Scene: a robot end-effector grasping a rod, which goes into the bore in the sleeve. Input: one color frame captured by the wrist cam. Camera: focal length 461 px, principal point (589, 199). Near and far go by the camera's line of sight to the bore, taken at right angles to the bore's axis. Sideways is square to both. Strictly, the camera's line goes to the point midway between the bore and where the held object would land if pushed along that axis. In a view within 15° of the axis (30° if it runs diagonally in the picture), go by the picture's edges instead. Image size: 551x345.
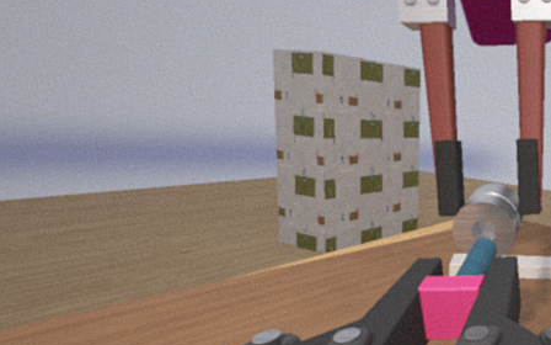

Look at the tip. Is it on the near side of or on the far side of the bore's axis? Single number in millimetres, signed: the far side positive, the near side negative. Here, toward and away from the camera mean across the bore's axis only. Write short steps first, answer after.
Tip at (485, 248), bore at (483, 231)
Gap along the axis ≈ 17.9 mm
Pushed straight in, it lands at (495, 227)
Its miss has a component of 9.5 px to the near side
Scale that way ≈ 2.61 px/mm
Offset = 9.5 / 2.61 = 3.6 mm
Answer: -3.6
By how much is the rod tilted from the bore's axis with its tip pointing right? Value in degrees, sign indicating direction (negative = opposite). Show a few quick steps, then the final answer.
Tip at (485, 248)
30 mm back along its center line: (459, 298)
If it were straight, that would be at (459, 298)
The difference has a component of 0.0 px right
At about 4.0 px/mm, that's 0.0 / 4.0 = 0.0 mm
Its rear end leans asin(0.0 / 30) = 0° that way
Answer: 0
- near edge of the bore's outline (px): (489, 221)
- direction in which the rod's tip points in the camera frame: [0.00, -0.32, 0.95]
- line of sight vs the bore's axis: 26 degrees
